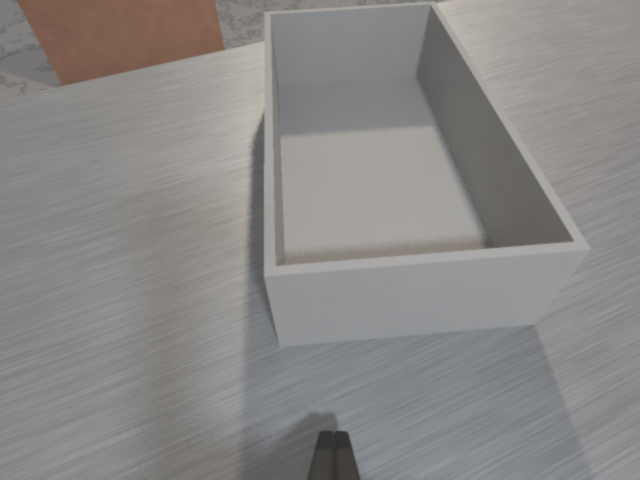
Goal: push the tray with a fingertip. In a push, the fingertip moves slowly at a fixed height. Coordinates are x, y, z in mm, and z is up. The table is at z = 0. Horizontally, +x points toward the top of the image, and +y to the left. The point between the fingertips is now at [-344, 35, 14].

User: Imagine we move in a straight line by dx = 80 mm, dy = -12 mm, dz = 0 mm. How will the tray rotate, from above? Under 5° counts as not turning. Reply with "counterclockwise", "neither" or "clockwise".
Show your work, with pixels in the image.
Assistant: The push goes from [333, 435] to [356, 254].
In the image, it goes mostly up.
The center of mass is at [372, 149]. Projected to the push's height, it's at [371, 157].
The push's line passes through the center of mass.
Pushing up, through the center of mass, slides it with almost no turn.
Answer: neither

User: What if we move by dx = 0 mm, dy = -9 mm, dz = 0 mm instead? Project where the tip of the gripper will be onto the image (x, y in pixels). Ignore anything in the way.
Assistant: [358, 435]
